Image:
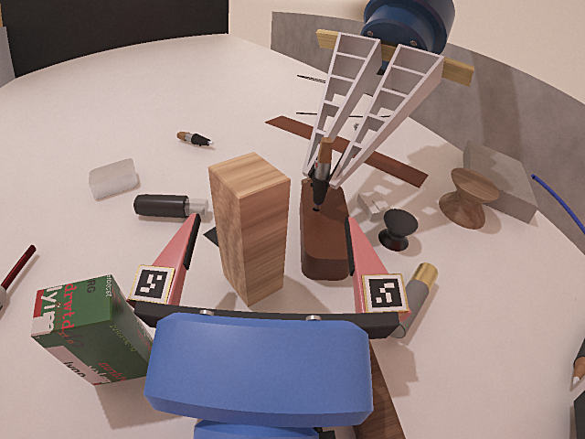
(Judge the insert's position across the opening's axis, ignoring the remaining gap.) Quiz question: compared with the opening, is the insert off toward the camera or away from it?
Away from it
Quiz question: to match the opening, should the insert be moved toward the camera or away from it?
Toward it
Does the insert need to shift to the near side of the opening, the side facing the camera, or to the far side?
near
